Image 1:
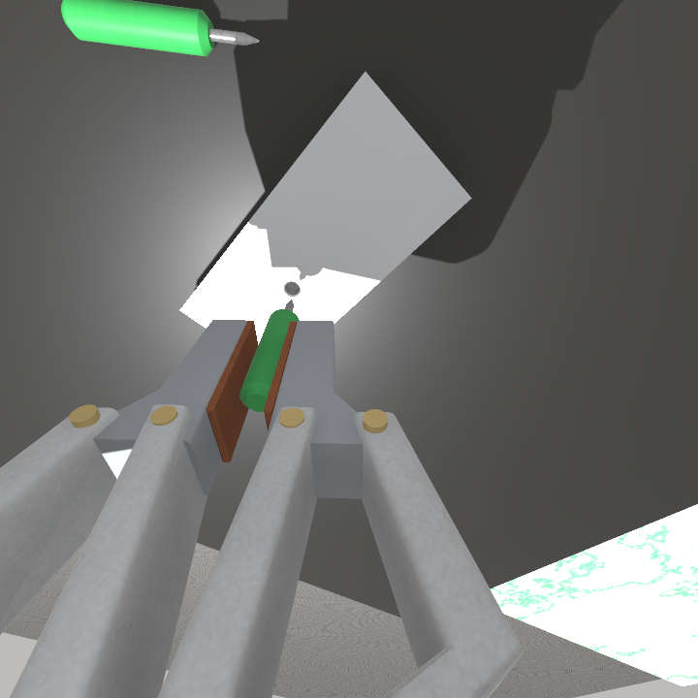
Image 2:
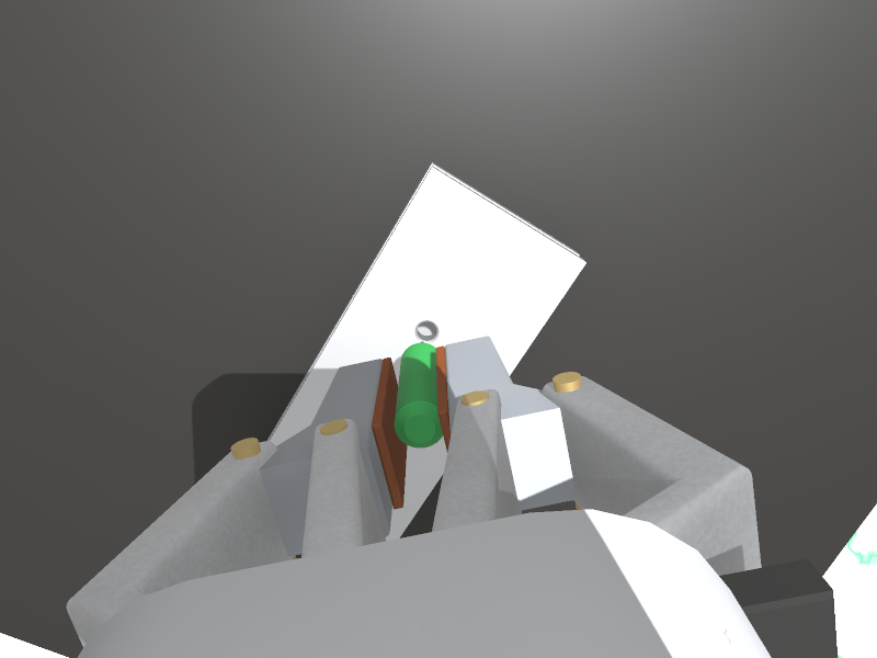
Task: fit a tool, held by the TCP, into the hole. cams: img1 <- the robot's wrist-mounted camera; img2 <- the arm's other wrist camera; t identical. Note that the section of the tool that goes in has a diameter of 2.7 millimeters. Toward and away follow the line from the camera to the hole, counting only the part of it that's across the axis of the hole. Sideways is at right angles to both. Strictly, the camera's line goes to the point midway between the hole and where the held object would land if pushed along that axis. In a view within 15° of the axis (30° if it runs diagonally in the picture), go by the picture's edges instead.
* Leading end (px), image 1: (291, 299)
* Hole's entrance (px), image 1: (292, 289)
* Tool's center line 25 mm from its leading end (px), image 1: (278, 340)
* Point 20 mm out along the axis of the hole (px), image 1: (282, 317)
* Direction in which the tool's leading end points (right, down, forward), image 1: [0.03, -0.58, 0.81]
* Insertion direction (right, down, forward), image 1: [0.03, -0.58, 0.81]
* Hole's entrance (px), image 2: (426, 331)
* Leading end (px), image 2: (422, 342)
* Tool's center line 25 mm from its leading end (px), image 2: (421, 378)
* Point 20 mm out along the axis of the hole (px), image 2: (426, 357)
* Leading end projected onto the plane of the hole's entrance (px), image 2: (422, 332)
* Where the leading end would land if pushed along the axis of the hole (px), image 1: (295, 289)
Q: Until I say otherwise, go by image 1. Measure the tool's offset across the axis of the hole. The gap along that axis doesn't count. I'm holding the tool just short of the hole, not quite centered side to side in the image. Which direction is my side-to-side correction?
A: Leftward.
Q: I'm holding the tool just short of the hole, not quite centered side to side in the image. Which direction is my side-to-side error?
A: Rightward.
